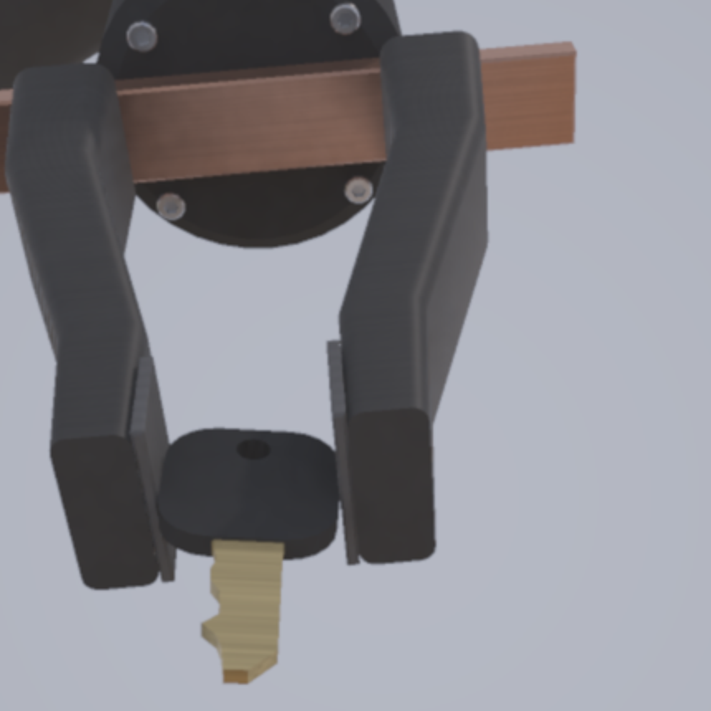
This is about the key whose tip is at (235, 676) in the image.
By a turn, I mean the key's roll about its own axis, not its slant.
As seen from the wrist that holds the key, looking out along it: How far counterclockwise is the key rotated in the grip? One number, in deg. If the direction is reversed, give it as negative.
+8

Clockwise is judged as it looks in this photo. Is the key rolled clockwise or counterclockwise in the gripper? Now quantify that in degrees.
8° clockwise

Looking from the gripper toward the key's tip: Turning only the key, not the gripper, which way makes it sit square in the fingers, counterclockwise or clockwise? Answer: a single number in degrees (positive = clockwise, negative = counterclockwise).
+8

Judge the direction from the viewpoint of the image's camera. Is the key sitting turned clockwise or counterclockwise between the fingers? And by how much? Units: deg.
8° clockwise
